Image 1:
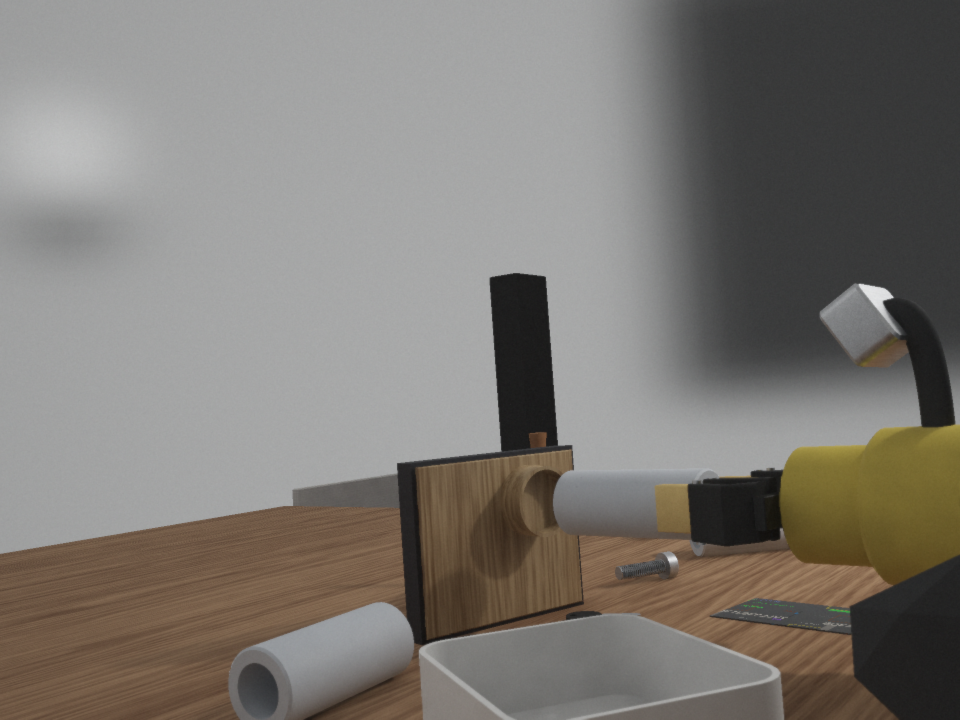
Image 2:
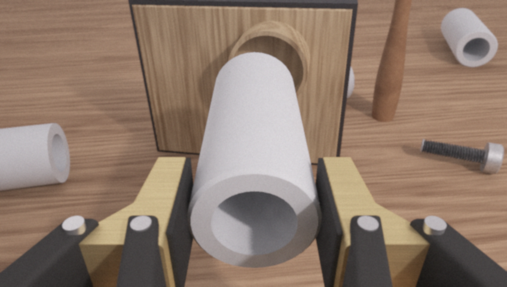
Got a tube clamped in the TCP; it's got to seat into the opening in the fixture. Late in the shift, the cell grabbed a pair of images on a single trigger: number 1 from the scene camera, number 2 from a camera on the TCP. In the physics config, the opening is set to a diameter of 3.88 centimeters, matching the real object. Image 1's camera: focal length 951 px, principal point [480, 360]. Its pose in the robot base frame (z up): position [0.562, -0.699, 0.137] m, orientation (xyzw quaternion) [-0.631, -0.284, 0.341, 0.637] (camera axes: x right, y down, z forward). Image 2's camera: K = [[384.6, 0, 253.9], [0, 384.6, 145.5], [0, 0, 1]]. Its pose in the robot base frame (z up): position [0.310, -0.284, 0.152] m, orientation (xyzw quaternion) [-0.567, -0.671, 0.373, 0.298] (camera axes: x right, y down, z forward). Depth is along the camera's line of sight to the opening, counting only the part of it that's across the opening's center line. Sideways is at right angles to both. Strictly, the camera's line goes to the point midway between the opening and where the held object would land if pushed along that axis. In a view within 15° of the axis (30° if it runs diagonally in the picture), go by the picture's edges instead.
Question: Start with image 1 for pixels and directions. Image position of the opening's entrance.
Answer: [546, 501]

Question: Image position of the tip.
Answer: [572, 502]

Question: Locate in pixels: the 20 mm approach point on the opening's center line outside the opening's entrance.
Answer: [568, 502]

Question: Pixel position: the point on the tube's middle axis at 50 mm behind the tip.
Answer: [645, 503]

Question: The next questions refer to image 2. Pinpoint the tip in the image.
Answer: [254, 90]

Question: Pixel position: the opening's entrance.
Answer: [266, 71]

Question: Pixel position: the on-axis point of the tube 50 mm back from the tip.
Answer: [254, 147]

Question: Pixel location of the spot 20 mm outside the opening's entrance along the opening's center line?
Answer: [260, 87]

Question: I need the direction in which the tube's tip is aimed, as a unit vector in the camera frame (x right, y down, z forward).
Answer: [0.00, -0.54, 0.84]

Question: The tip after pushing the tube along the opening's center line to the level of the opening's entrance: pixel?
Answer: [263, 70]

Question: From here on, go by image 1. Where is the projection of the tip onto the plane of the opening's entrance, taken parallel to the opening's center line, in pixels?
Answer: [544, 500]

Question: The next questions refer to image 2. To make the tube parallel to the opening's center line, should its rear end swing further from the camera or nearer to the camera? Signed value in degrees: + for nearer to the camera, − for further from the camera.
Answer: -4

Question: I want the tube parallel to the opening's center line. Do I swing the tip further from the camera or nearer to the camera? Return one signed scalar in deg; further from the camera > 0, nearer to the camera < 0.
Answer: -4

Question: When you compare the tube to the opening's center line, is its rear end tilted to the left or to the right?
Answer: Right

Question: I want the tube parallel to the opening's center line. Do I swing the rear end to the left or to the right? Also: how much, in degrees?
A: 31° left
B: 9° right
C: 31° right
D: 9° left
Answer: D

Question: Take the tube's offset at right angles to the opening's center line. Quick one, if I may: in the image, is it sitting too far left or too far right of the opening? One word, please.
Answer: left

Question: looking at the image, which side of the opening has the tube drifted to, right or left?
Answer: left

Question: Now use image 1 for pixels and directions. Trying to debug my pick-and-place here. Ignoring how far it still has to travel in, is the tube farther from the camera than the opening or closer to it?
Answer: Closer

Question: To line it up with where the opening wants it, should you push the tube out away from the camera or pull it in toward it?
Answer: Push out

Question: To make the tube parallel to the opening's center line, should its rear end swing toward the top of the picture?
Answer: No

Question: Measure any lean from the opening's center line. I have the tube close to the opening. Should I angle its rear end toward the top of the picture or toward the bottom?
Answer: Bottom
